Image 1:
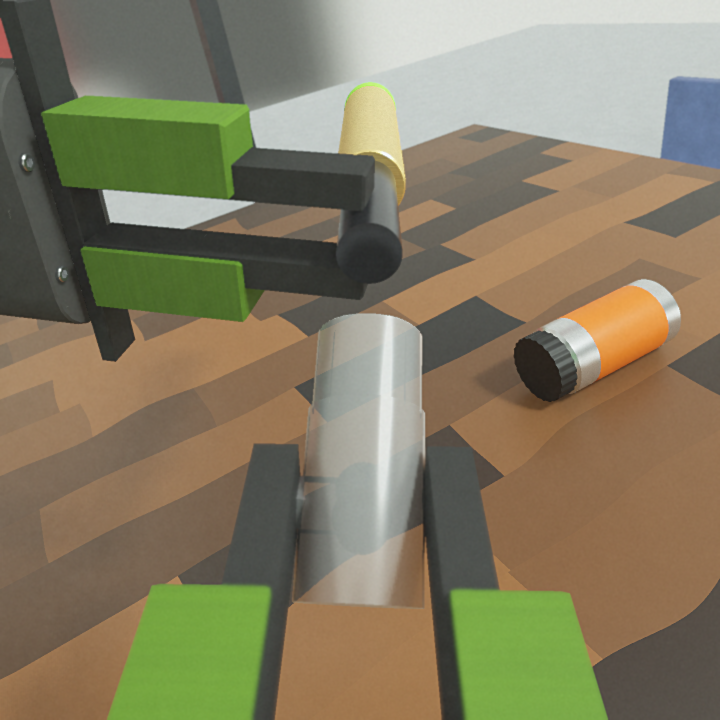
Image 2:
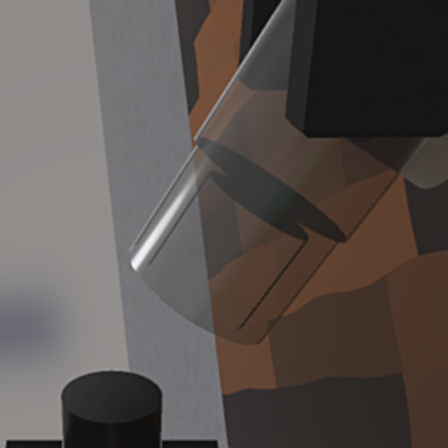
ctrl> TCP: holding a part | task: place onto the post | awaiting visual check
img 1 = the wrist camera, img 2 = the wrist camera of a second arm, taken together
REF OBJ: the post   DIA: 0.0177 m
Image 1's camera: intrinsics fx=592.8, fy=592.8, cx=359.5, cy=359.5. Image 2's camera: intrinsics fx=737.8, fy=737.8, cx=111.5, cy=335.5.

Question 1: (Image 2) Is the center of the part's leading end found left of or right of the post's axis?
right
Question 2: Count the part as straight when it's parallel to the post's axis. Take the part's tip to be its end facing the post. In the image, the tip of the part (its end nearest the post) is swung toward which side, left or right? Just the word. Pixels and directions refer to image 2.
left
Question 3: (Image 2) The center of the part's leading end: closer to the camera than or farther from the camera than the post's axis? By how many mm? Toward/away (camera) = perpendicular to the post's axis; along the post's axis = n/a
1 mm farther
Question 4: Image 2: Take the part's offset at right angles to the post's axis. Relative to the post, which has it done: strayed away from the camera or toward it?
away
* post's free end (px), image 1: (369, 254)
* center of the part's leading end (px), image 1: (370, 337)
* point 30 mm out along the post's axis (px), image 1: (369, 313)
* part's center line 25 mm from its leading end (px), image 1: (365, 432)
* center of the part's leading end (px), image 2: (196, 293)
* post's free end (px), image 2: (111, 395)
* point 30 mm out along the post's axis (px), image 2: (111, 229)
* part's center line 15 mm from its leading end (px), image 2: (250, 218)
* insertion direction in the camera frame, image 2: [0.00, 0.90, 0.44]
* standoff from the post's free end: 19 mm
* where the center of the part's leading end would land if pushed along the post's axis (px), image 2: (190, 393)
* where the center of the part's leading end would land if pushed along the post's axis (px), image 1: (370, 299)
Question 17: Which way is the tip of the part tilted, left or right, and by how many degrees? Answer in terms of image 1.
Right, 2 degrees
